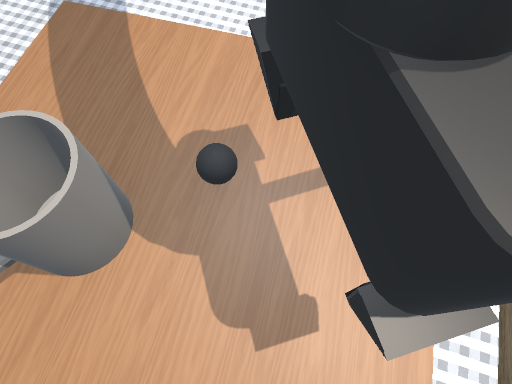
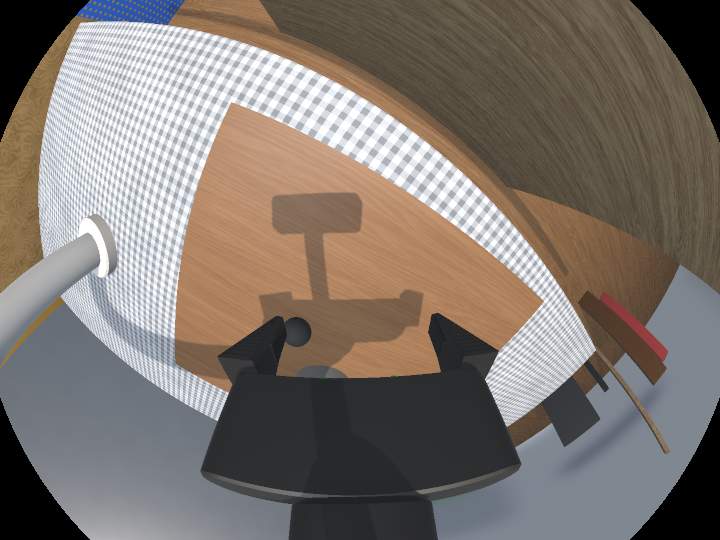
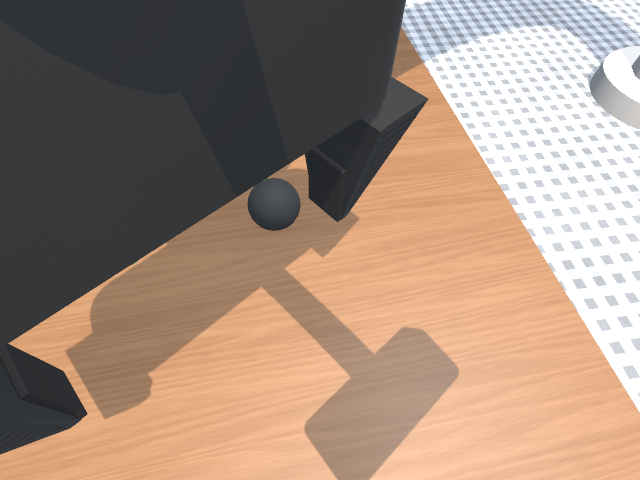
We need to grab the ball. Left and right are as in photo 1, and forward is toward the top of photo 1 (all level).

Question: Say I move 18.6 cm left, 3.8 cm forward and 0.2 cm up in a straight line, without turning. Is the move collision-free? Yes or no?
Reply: No
